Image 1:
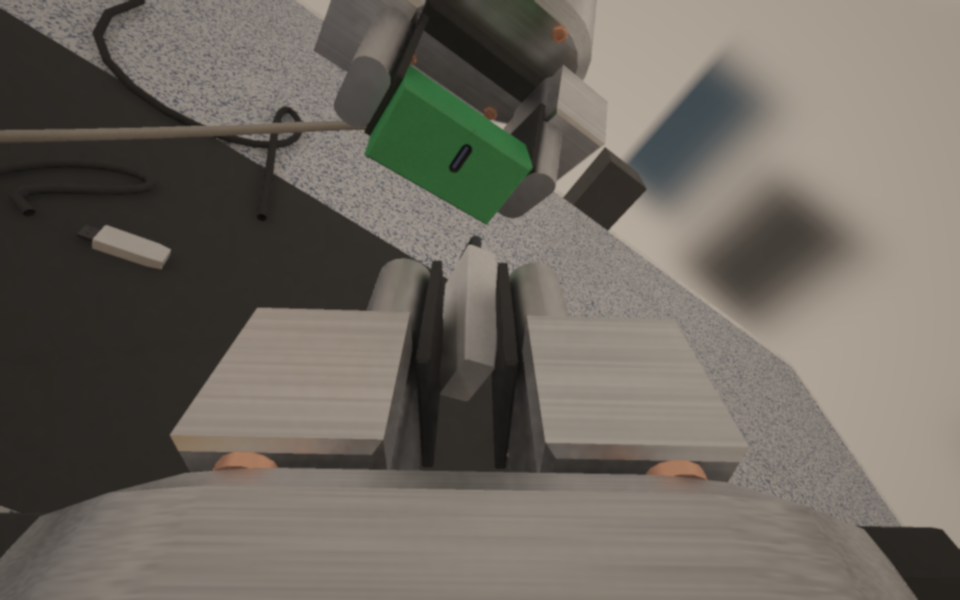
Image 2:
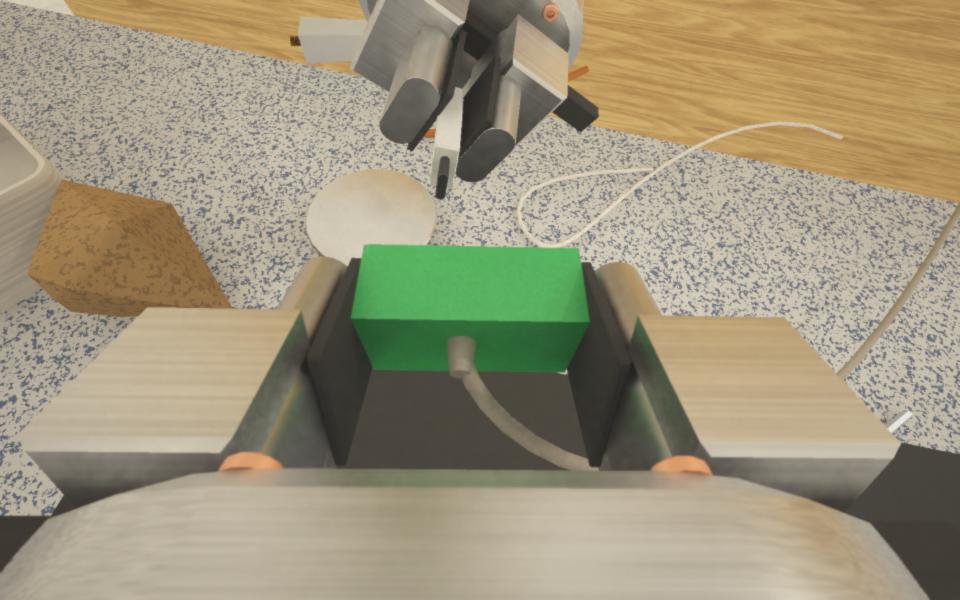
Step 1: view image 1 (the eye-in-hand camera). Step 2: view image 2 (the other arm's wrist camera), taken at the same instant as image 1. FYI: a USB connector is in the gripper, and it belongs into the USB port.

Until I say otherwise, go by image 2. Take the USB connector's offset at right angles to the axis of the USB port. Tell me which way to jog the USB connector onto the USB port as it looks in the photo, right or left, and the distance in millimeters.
Right, 5.5 millimeters
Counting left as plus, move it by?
-5.5 mm
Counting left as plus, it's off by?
5.5 mm
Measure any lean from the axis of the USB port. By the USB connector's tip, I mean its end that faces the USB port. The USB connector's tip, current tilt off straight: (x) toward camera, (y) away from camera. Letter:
x
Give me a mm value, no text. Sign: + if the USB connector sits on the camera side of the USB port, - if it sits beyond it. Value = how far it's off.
-6.5
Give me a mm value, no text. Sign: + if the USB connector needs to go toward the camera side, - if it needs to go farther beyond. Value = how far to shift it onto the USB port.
6.5
